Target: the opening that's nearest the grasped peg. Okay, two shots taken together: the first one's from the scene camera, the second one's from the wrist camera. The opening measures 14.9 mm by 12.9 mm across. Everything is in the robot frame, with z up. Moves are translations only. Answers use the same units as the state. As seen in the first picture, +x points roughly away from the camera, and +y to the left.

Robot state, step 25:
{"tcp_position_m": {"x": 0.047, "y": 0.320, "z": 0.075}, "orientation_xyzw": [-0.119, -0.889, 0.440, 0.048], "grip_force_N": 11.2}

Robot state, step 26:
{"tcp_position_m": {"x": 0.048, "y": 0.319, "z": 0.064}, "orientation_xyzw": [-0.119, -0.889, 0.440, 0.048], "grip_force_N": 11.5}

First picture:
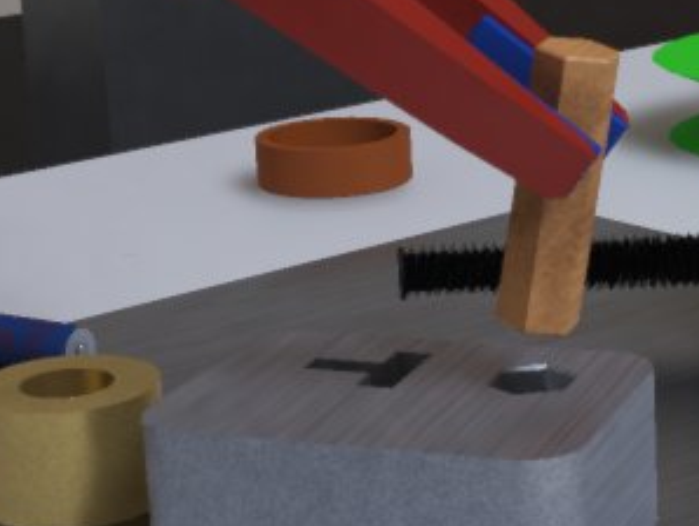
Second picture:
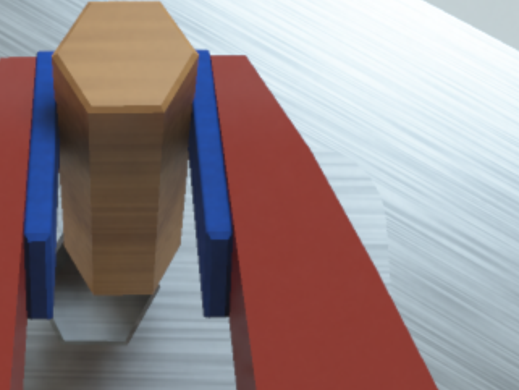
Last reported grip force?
11.5 N
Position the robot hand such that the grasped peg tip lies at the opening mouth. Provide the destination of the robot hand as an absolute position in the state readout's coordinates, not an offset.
{"x": 0.052, "y": 0.320, "z": 0.053}
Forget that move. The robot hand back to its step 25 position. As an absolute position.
{"x": 0.047, "y": 0.320, "z": 0.075}
